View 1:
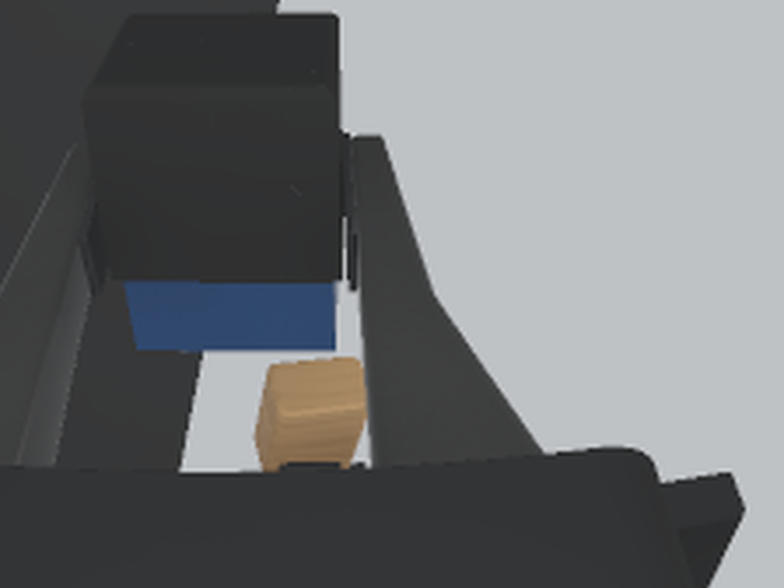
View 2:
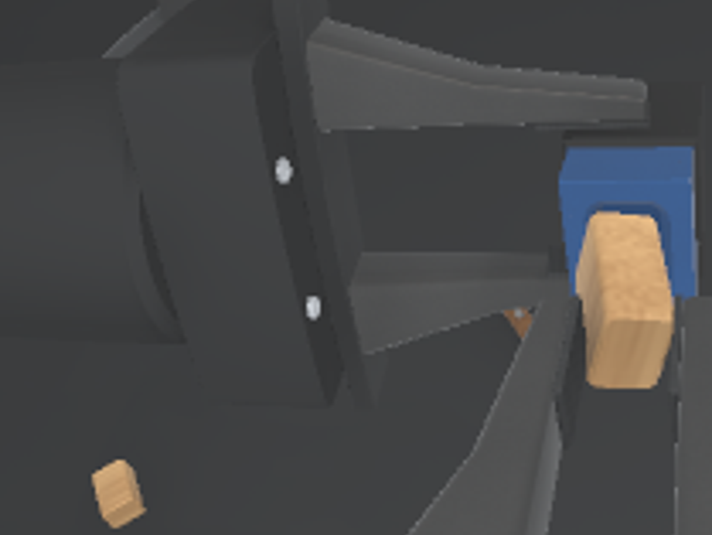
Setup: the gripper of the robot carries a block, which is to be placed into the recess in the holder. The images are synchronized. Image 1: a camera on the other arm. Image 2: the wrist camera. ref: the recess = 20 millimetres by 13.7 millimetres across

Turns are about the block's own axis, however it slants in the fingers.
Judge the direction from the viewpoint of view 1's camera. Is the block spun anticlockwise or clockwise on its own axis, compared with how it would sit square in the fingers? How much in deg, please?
anticlockwise, 17 degrees

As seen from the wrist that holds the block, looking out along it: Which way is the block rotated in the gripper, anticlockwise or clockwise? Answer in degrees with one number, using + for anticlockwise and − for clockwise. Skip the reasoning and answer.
-17
